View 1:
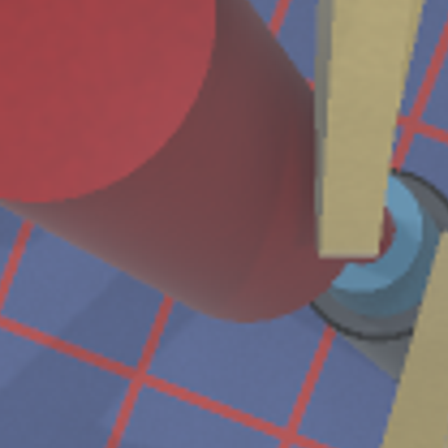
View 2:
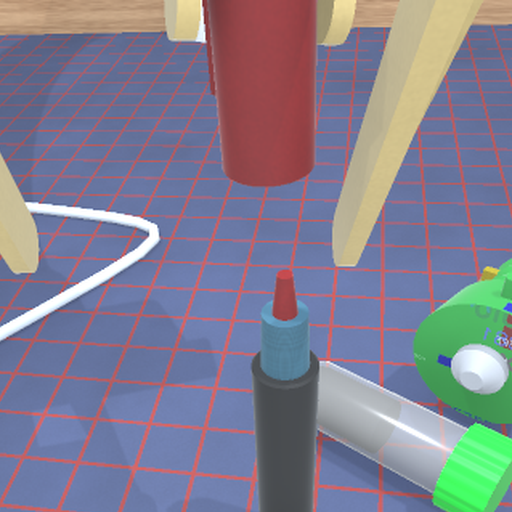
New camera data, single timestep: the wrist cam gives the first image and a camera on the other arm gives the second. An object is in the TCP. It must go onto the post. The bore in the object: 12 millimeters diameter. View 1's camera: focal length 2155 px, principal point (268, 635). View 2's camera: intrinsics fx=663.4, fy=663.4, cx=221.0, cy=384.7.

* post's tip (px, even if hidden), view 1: (347, 212)
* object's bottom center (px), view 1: (248, 204)
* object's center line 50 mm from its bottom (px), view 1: (49, 29)
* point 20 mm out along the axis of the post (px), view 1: (314, 168)
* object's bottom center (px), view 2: (268, 165)
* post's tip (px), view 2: (284, 274)
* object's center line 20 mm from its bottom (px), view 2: (263, 41)
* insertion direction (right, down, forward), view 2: [0.07, 0.71, 0.70]
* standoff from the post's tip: 2.57 cm
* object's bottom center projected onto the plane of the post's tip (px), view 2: (271, 287)
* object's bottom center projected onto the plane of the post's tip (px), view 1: (301, 256)
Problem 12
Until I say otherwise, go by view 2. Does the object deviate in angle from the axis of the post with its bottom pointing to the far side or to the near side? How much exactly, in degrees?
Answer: 0 degrees
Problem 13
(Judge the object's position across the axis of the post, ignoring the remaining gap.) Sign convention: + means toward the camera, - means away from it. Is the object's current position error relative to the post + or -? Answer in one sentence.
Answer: The error is +.
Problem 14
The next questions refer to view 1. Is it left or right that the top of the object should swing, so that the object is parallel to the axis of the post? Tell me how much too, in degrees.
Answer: right, 1 degree
